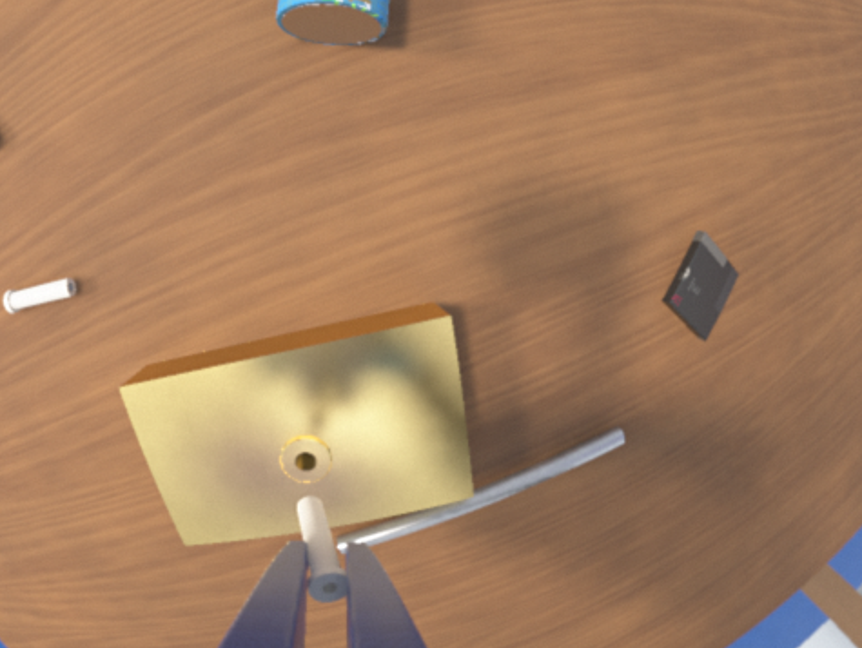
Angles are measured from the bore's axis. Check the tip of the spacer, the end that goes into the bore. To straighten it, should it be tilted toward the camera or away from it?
Toward the camera

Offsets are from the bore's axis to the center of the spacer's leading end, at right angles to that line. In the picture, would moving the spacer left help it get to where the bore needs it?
Yes

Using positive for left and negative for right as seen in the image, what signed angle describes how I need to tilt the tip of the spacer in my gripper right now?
-10.0°

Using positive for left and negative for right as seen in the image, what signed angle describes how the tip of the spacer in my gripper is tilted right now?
10.0°

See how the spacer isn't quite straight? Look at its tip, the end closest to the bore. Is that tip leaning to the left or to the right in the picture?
Left
